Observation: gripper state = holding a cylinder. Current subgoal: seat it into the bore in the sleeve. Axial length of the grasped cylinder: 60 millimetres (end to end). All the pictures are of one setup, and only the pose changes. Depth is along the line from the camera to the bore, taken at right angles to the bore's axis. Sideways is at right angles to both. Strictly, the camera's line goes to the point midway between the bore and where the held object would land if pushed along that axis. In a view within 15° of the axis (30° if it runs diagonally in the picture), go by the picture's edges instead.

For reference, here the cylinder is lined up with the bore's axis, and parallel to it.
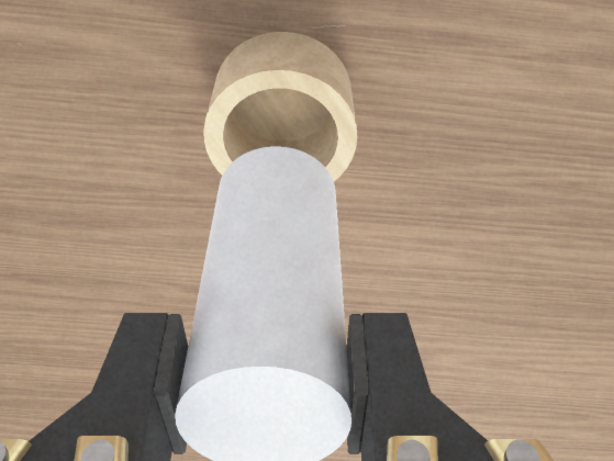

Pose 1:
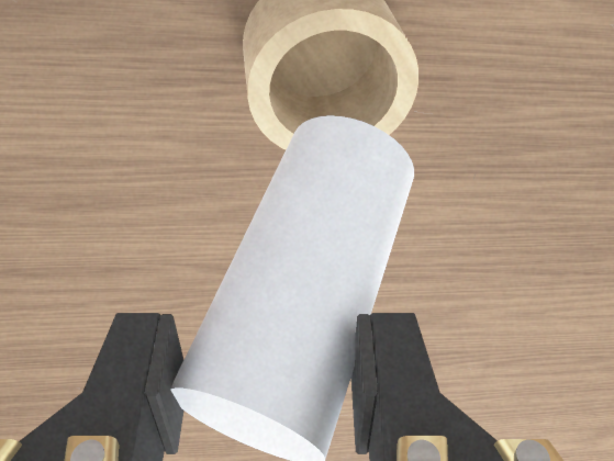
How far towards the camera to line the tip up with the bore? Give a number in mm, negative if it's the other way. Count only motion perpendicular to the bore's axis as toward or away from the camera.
+6
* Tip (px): (351, 159)
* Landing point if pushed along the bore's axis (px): (336, 110)

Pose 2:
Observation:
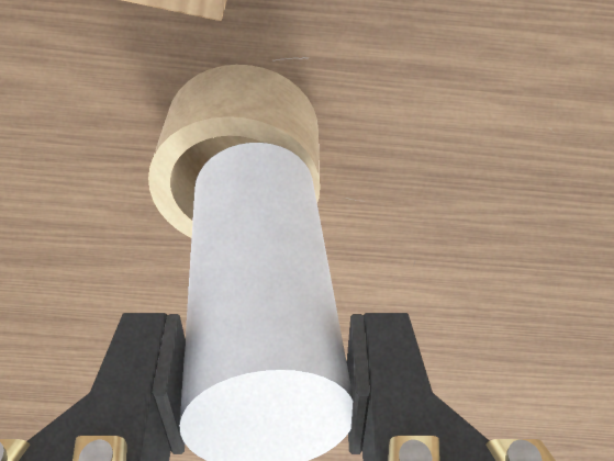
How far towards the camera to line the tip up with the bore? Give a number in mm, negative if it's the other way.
-3
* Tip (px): (254, 190)
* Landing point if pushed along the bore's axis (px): (255, 180)

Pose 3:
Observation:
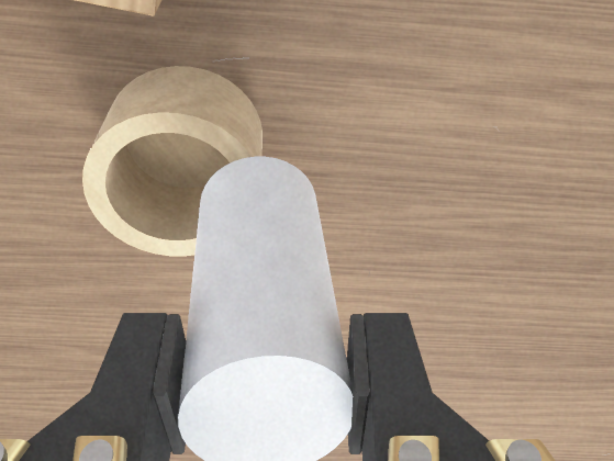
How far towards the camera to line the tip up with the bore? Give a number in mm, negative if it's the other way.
+1
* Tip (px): (258, 206)
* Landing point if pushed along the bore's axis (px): (258, 203)

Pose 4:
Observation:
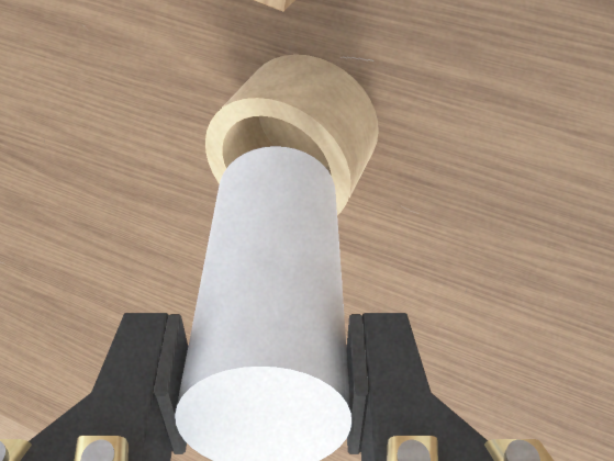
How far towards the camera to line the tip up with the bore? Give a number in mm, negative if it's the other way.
-7
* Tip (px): (277, 195)
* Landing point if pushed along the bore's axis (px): (299, 161)

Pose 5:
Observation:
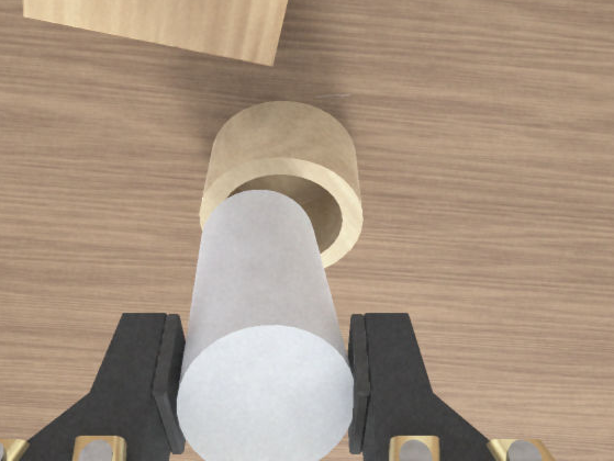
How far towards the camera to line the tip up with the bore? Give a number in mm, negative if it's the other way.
+1
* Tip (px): (258, 242)
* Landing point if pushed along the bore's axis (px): (260, 222)

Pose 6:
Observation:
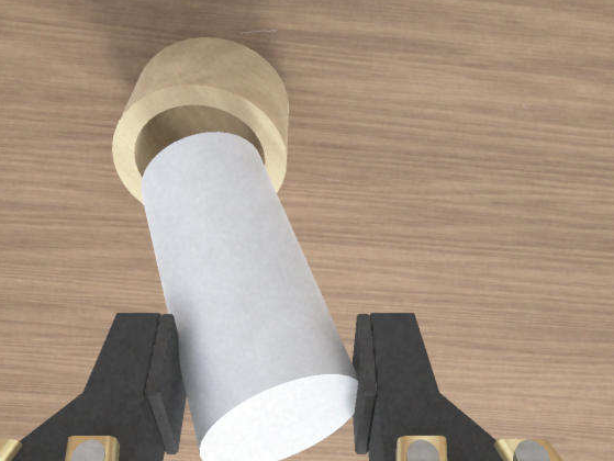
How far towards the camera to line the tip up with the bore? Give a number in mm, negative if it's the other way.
-2
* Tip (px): (203, 179)
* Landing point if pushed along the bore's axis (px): (208, 157)

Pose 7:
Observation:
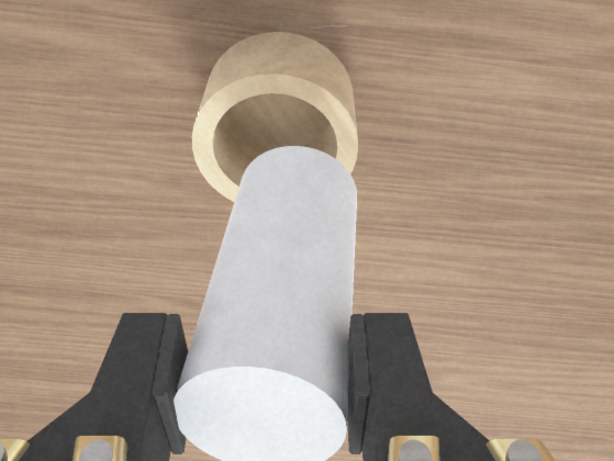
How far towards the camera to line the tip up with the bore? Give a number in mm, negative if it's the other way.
+4
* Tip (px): (298, 194)
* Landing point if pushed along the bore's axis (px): (299, 163)
